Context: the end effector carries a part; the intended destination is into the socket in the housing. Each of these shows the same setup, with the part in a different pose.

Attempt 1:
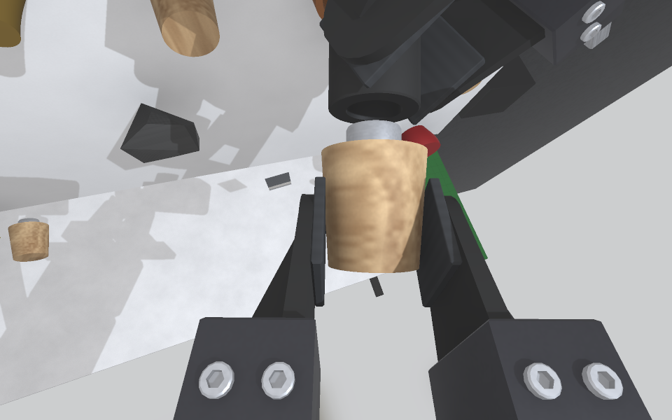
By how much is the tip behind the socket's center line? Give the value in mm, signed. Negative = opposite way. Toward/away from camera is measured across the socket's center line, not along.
0.0
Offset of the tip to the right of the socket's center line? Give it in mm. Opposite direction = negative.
0.0

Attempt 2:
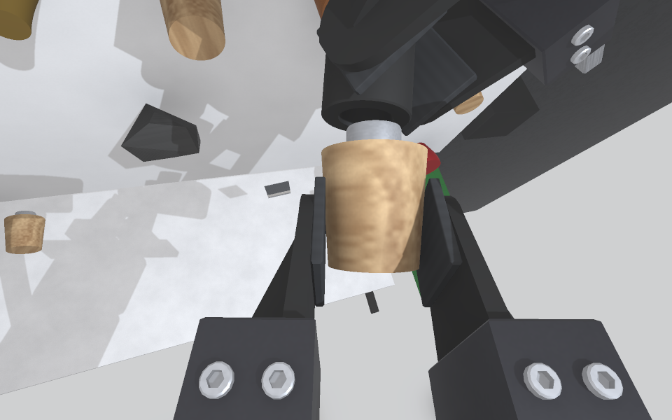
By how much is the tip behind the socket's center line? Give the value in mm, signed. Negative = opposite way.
-1.0
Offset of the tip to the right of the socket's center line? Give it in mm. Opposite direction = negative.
2.2

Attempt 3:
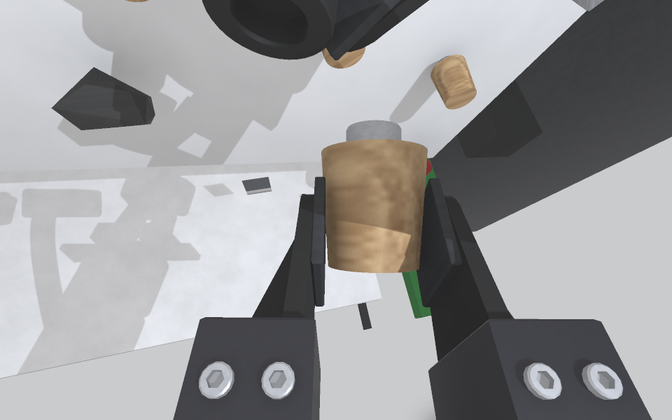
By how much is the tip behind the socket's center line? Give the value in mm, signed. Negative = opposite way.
23.2
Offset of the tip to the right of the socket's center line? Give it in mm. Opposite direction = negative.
25.2

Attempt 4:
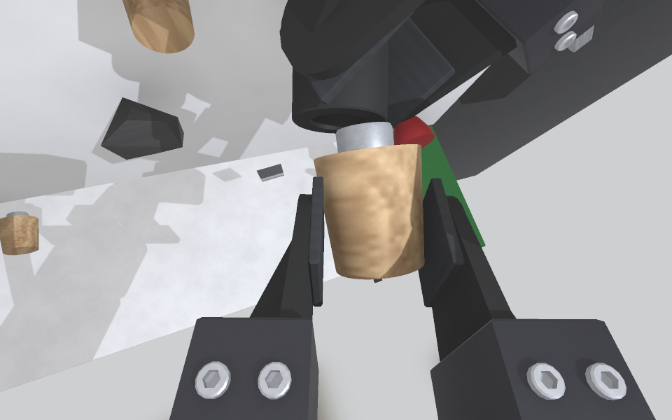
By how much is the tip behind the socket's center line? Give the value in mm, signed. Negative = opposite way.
0.5
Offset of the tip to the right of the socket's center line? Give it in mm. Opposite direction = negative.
6.0

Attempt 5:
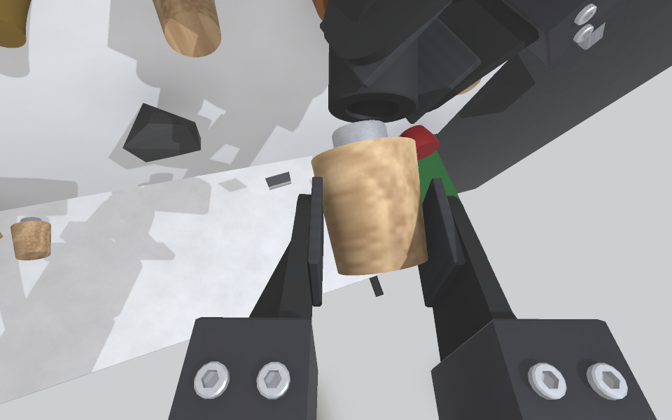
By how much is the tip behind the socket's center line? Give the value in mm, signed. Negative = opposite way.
-2.3
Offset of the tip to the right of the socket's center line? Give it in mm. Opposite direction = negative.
-3.7

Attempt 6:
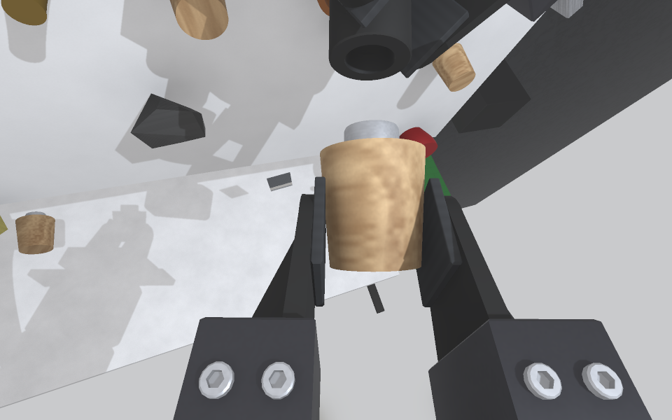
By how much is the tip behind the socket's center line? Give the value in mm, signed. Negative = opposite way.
-6.2
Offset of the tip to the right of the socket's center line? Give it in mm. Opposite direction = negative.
0.3

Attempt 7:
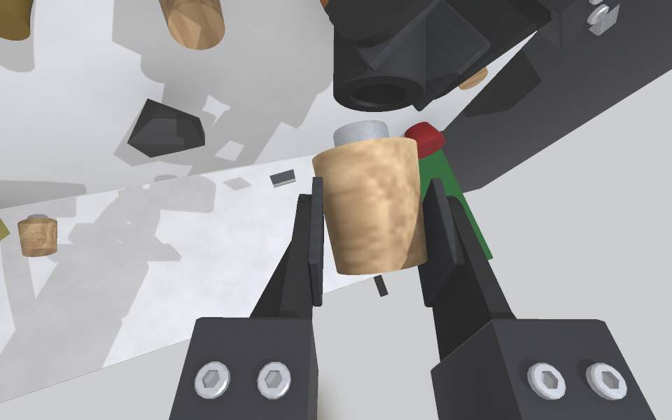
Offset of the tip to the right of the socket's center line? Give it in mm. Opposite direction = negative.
-4.8

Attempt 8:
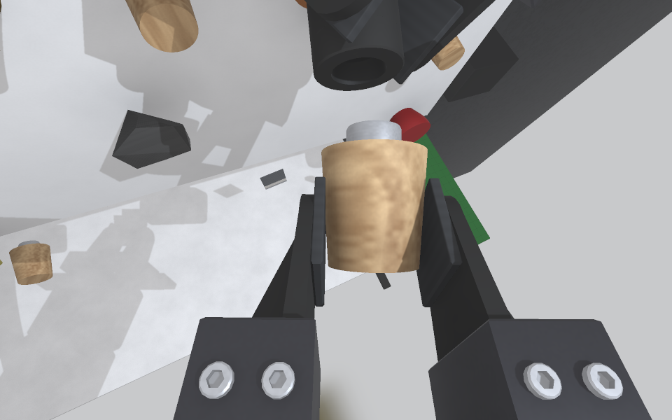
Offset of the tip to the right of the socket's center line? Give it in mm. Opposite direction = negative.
2.3
